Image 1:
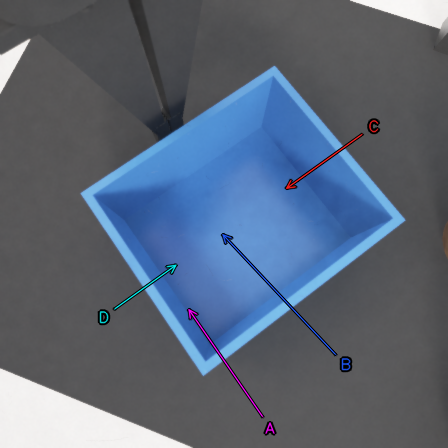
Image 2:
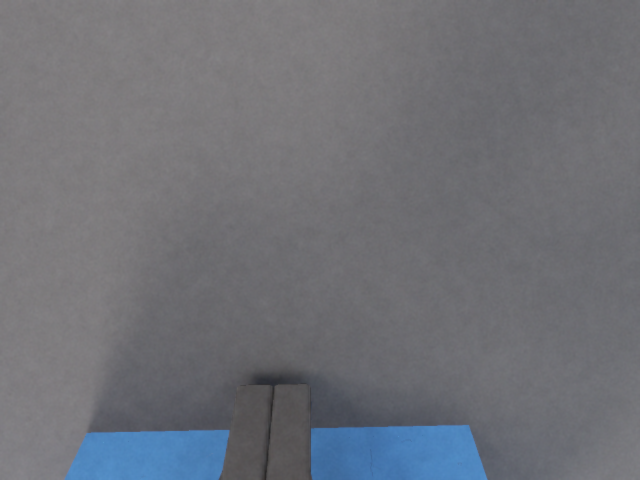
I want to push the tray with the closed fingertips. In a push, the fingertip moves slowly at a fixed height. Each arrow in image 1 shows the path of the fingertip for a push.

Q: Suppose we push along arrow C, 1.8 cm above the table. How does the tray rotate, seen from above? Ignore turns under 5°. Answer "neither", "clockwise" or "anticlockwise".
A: neither
